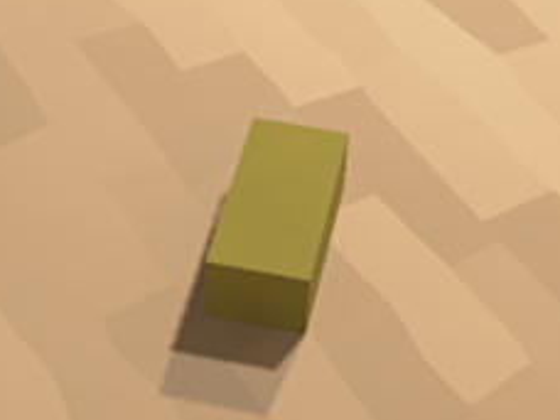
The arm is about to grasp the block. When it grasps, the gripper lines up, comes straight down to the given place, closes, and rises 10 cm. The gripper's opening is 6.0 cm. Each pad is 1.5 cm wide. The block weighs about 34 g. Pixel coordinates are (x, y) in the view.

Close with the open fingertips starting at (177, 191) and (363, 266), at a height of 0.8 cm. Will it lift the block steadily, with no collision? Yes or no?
Yes
